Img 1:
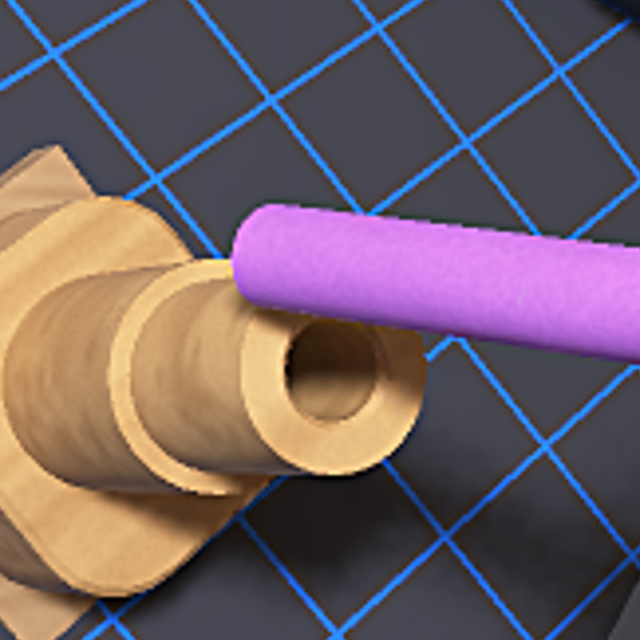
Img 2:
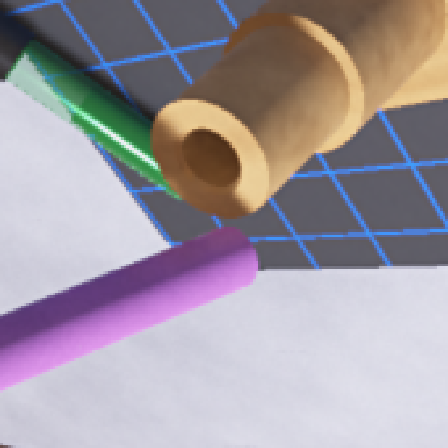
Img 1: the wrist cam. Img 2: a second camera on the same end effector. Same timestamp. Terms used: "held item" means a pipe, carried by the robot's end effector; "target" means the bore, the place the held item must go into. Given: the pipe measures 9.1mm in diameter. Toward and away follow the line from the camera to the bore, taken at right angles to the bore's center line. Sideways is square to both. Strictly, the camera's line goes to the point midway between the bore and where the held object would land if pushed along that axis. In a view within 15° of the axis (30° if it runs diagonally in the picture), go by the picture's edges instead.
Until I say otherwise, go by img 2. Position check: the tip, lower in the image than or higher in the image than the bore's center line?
lower
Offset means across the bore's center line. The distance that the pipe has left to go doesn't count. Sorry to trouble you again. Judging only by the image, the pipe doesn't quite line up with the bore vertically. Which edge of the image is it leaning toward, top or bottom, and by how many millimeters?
Bottom, 12 mm
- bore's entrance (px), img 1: (336, 369)
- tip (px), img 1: (271, 256)
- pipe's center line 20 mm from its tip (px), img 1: (447, 280)
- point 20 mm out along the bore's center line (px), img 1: (461, 363)
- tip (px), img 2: (233, 257)
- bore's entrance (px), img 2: (208, 160)
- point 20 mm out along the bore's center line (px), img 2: (122, 239)
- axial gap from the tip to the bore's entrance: 4 mm
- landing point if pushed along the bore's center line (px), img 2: (251, 239)
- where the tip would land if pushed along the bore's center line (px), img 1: (246, 259)
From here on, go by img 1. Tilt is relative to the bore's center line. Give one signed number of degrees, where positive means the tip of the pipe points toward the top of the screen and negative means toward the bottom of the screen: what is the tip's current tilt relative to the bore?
10
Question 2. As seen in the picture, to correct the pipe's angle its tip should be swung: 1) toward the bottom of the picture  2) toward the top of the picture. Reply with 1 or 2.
1
